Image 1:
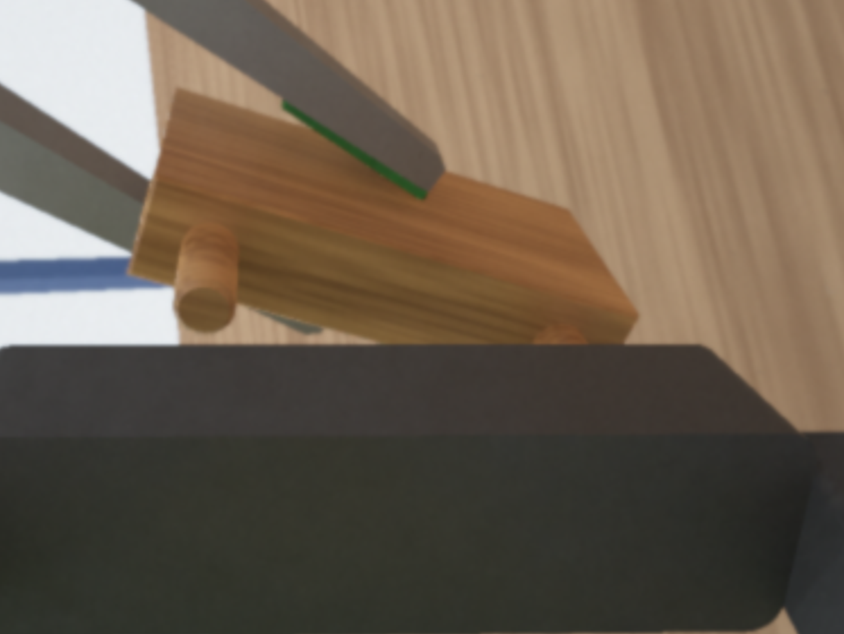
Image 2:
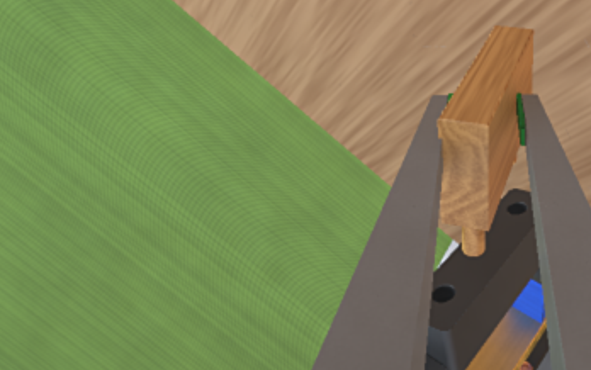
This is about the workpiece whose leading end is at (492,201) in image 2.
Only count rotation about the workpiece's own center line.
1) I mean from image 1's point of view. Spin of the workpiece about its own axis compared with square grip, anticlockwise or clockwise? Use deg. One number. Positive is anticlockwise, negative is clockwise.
15

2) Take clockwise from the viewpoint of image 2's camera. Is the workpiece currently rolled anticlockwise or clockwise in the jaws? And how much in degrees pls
Clockwise, 15°
